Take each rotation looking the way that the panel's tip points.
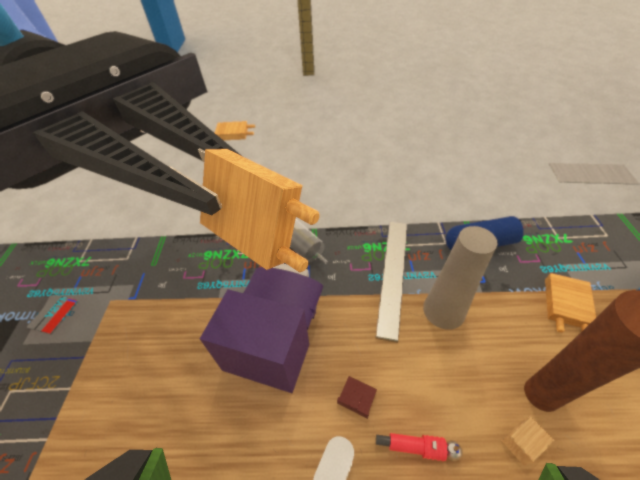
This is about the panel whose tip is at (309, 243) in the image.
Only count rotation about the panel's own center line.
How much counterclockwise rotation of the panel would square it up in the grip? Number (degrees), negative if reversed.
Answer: -27
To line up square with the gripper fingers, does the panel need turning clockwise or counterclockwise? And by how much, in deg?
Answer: 27° clockwise
